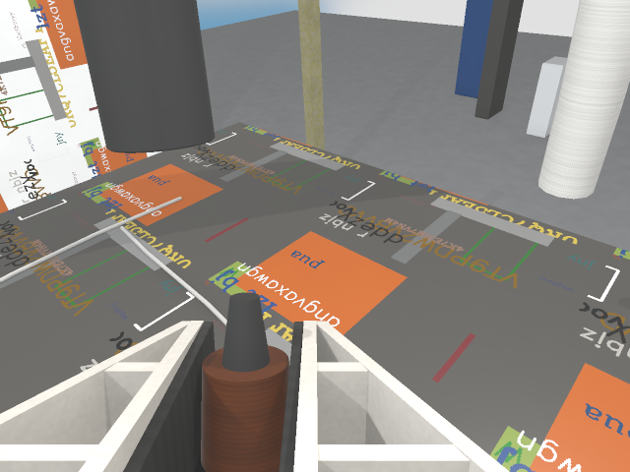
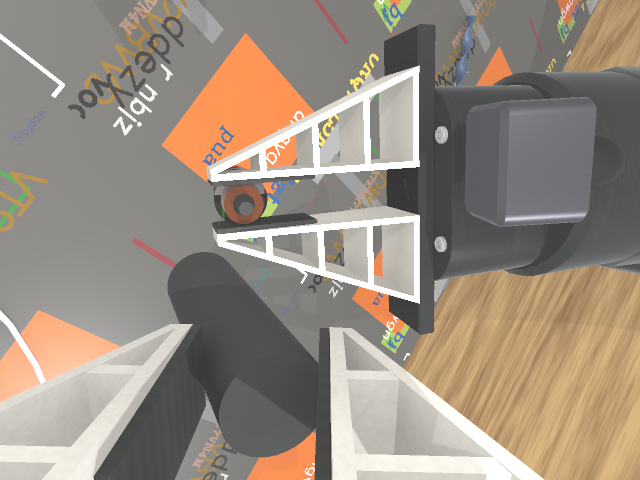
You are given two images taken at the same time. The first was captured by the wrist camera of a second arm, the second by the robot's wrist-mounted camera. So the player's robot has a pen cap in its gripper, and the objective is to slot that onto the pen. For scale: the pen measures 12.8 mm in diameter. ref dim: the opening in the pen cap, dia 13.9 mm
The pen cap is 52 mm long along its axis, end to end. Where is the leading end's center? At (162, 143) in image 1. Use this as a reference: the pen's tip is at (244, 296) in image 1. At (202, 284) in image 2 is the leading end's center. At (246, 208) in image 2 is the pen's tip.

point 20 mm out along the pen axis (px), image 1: (241, 141)
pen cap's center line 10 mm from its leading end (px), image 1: (150, 73)
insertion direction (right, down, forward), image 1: [0.00, 0.99, 0.17]
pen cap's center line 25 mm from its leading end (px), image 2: (228, 326)
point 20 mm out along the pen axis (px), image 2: (251, 220)
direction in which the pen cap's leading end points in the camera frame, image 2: [-0.42, -0.23, 0.88]
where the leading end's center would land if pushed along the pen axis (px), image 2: (203, 262)
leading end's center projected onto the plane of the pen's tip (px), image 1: (169, 272)

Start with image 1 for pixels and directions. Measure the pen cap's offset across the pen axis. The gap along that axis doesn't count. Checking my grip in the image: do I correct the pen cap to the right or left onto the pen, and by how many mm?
Right, 10.4 mm

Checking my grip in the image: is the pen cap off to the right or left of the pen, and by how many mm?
Left, 10.4 mm

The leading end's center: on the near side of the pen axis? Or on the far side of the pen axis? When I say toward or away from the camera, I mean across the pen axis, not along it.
far side

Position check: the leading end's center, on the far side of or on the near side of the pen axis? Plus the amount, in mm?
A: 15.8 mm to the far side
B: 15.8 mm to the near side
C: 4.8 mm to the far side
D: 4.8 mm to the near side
A

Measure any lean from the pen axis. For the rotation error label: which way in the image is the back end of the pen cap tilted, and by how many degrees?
Left, 6°

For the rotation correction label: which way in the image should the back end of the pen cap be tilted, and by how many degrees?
Right, 6°

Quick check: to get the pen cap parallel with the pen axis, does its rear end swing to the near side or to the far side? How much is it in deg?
11 deg to the far side

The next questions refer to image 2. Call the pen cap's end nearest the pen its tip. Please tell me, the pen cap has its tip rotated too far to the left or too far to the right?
Too far to the left.
